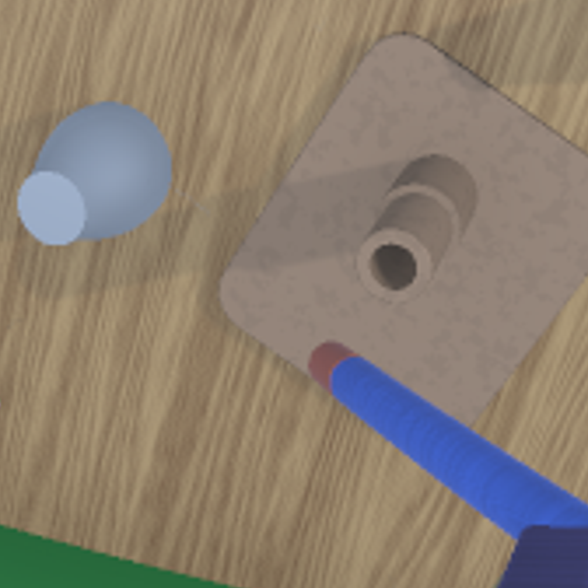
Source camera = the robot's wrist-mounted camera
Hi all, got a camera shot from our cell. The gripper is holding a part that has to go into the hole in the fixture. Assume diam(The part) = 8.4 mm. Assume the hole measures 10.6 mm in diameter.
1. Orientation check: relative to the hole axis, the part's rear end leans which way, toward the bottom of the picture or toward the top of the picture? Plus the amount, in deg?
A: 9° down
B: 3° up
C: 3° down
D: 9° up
D

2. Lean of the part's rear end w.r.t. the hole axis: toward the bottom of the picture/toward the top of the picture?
Up

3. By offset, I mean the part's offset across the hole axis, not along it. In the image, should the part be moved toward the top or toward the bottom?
Bottom

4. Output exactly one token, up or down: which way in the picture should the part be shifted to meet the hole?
down

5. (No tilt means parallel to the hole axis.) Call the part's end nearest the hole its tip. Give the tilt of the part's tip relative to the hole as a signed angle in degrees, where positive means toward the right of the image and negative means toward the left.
-31°

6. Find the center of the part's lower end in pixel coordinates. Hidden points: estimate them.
(329, 363)

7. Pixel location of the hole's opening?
(393, 267)

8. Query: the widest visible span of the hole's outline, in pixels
49

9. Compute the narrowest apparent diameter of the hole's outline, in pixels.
44

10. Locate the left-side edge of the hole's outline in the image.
(369, 266)

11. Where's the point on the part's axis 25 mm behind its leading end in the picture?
(373, 395)

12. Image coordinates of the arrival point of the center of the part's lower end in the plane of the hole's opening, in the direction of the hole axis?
(394, 255)

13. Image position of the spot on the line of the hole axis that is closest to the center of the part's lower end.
(328, 377)

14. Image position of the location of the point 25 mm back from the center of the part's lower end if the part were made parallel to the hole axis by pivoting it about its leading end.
(292, 426)
